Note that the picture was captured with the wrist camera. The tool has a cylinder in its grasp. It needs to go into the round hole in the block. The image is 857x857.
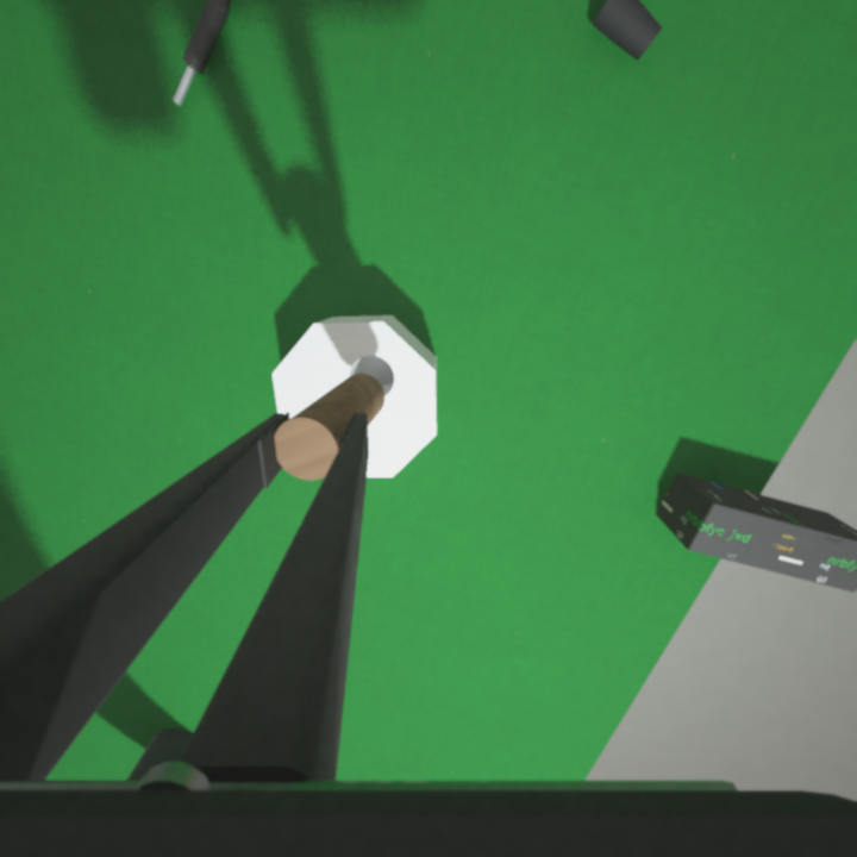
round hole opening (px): (371,378)
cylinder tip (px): (362,396)
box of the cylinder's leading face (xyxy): [339, 373, 385, 418]
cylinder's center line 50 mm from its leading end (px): (322,433)
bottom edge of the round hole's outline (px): (372,399)
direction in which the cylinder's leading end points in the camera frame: [0.14, -0.33, 0.93]
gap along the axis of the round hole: 27.3 mm
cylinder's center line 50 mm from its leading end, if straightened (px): (337,433)
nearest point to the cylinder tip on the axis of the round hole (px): (362,391)
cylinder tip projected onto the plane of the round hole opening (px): (371,382)
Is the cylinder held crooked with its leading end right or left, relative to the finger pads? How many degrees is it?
right, 8 degrees
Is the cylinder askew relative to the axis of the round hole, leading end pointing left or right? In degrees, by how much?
right, 6 degrees
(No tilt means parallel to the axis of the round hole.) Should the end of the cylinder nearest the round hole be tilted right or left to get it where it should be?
left
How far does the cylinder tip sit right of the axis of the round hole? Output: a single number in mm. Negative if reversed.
-0.2
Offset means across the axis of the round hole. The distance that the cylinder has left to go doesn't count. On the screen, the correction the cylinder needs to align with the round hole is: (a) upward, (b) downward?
(a) upward
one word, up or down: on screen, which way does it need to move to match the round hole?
up
